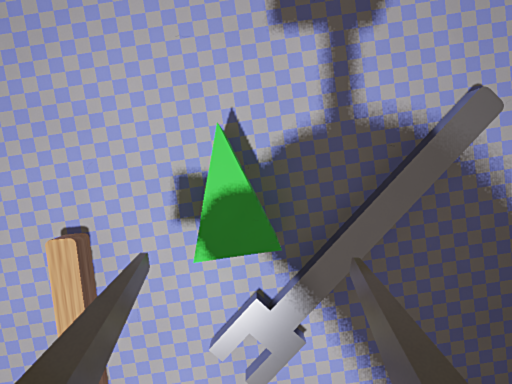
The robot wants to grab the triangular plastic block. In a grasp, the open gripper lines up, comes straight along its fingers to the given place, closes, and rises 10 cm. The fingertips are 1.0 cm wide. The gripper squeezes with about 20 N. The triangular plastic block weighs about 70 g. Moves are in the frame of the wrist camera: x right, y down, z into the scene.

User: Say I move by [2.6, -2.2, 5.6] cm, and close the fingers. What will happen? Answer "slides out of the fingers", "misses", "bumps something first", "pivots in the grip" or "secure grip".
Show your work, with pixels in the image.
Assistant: Open fingertips: [220, 206] and [364, 209]
Their height above the table: 1.4 cm
Way in: a finger hits the triangular plastic block at [215, 233].
Answer: bumps something first

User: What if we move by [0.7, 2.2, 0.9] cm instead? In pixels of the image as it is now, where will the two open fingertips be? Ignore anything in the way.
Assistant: [169, 301] and [359, 305]
